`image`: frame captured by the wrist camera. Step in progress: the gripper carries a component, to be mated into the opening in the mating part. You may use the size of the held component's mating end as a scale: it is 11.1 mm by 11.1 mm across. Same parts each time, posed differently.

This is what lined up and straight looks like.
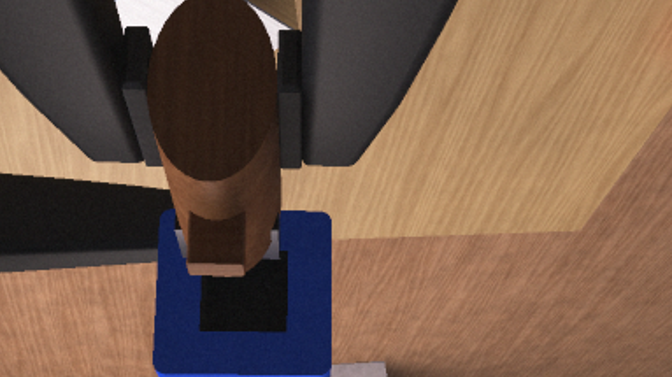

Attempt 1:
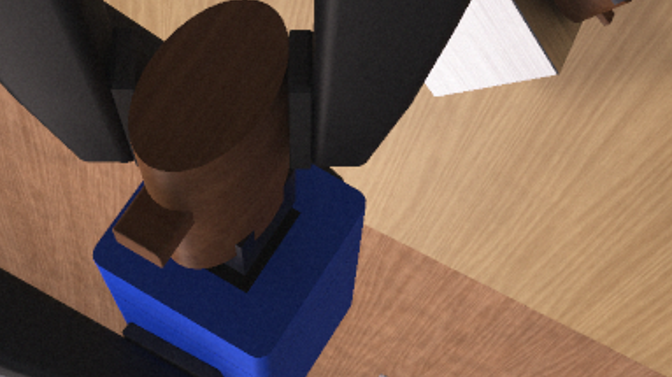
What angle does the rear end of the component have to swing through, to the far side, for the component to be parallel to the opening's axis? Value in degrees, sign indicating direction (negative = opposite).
0

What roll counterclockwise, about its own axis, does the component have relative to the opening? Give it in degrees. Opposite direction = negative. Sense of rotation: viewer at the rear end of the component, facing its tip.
0

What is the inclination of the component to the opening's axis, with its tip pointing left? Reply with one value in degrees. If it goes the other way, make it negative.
0

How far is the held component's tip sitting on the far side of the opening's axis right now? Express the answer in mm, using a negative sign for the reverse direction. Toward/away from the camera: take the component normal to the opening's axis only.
0
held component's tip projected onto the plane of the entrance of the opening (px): (232, 226)

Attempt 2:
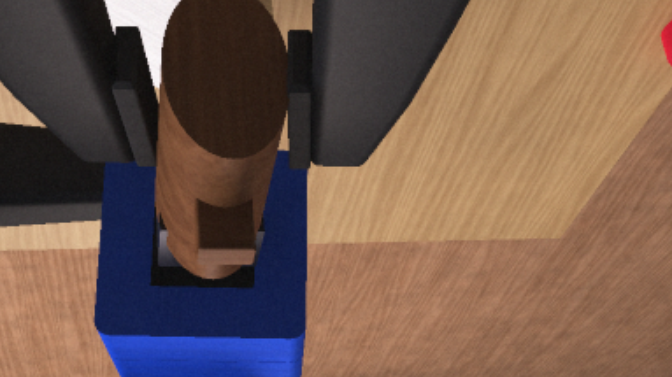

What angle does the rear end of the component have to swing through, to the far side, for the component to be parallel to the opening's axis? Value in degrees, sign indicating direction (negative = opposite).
-4

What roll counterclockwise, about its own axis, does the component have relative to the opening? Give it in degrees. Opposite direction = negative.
5

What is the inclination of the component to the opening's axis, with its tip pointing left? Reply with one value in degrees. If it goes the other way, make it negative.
8

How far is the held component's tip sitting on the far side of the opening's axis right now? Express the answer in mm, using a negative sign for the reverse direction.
0
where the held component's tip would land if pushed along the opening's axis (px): (204, 242)

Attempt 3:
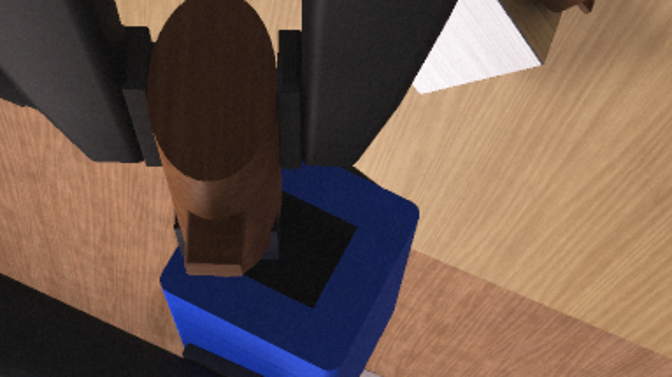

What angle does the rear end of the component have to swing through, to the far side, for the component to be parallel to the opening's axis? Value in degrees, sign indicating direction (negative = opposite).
0

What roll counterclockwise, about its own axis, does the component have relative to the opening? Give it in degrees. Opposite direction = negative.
26

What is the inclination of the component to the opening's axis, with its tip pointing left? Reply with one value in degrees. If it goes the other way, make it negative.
0

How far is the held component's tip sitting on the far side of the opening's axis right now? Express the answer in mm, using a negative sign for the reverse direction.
2
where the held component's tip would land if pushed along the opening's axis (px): (236, 238)

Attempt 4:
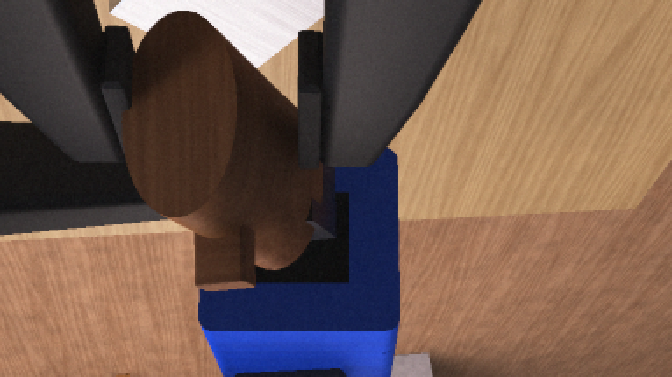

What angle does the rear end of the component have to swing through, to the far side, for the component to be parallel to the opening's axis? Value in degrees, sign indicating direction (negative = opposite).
7

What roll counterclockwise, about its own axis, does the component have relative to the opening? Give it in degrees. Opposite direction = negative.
0

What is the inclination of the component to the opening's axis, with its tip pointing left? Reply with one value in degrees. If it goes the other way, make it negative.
-19

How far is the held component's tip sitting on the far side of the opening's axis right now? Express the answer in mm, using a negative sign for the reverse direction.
2
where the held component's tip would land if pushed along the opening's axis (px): (302, 223)
